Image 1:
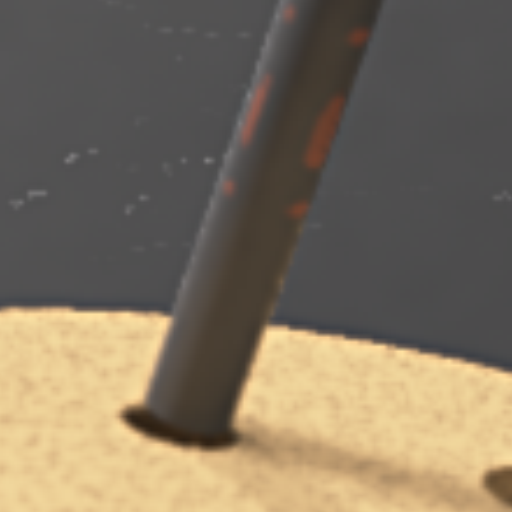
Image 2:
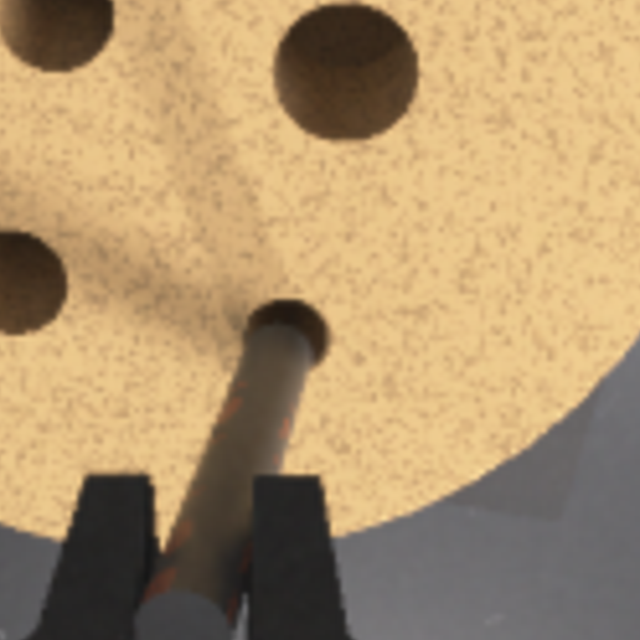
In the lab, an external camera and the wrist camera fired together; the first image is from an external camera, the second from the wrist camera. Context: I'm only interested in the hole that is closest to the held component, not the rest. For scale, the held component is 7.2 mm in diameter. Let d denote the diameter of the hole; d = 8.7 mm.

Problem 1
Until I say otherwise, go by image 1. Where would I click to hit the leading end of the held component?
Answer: [188, 409]

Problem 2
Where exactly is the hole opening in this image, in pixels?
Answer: [180, 426]

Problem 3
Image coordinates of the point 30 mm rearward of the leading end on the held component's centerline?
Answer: [309, 63]

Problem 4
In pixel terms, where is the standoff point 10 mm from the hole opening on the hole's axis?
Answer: [207, 303]

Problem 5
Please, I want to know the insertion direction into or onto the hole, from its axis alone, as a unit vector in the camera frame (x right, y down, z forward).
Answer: [-0.21, 0.96, 0.20]

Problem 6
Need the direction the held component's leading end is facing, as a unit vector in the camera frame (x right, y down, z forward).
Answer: [-0.31, 0.90, 0.31]

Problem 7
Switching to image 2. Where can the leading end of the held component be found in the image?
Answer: [278, 356]

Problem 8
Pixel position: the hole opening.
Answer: [287, 337]

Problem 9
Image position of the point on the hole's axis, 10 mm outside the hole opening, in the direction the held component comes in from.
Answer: [284, 379]

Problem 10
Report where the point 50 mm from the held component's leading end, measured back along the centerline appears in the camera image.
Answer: [213, 544]

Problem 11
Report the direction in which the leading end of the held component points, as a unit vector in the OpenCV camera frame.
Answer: [0.05, -0.23, 0.97]

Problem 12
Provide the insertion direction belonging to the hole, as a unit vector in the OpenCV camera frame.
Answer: [-0.02, -0.36, 0.93]

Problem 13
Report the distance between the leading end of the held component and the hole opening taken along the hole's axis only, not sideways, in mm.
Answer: 1 mm

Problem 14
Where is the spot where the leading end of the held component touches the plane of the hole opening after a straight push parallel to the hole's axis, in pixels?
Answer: [278, 353]

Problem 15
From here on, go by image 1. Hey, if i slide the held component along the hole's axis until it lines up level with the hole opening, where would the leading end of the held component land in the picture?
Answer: [186, 418]

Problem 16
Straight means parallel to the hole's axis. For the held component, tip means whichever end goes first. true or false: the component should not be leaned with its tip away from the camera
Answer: true

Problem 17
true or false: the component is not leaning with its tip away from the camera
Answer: false

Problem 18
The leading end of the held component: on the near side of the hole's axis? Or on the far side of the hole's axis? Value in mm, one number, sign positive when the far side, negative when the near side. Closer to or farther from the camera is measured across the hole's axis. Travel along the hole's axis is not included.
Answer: 2

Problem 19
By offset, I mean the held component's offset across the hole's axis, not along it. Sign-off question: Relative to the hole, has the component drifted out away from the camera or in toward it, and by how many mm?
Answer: Out away from the camera, 2 mm

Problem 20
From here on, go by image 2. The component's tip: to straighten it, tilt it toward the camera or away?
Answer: Toward, by 8°.
